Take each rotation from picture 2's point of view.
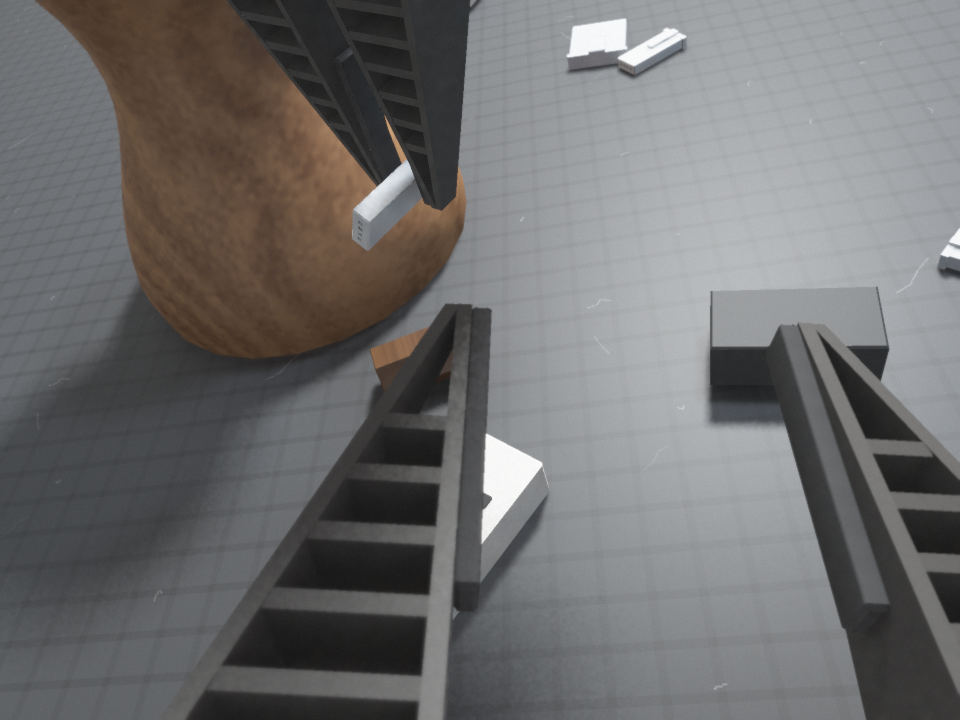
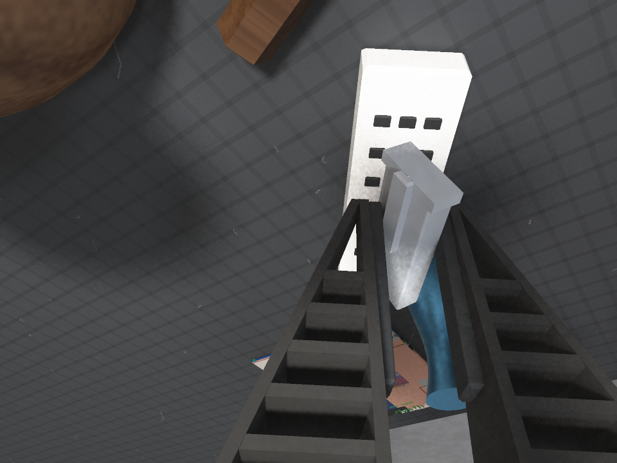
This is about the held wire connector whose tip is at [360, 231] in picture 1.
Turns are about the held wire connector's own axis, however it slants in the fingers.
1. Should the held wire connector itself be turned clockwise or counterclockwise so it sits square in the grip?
Clockwise
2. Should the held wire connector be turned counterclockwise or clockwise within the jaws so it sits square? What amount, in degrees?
Clockwise, 29.8°
